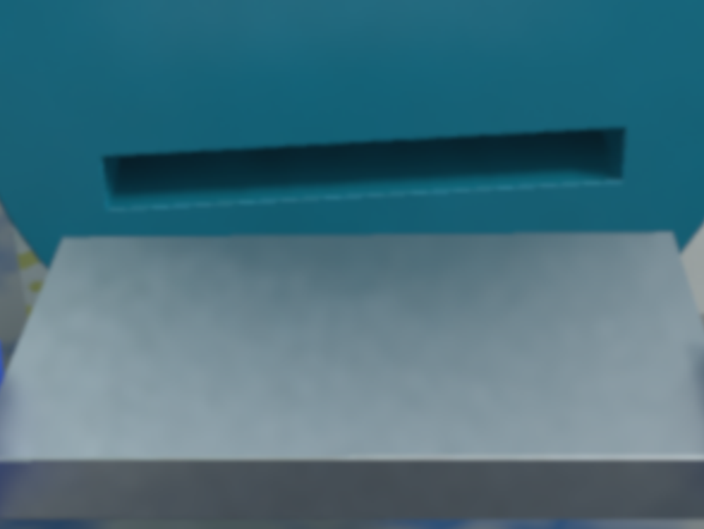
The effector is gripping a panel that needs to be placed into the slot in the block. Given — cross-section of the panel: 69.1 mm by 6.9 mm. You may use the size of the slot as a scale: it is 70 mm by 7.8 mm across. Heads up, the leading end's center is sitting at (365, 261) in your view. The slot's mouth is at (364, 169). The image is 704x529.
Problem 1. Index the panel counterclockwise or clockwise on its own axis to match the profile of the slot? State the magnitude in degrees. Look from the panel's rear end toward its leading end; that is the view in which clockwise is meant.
1 degree counterclockwise
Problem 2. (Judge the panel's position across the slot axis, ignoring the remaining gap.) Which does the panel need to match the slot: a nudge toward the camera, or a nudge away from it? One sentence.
It needs a nudge away from the camera.
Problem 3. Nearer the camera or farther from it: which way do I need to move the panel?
Farther from it.
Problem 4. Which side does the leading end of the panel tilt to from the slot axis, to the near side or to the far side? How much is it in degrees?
1 degree to the far side
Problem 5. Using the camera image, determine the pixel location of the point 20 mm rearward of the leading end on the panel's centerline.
(361, 351)
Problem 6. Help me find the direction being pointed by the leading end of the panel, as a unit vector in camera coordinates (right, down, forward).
[0.04, -0.47, 0.88]
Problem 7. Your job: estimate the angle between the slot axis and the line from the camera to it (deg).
25
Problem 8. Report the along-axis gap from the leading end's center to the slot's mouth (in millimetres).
34.2
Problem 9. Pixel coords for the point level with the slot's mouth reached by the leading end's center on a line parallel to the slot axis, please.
(355, 140)
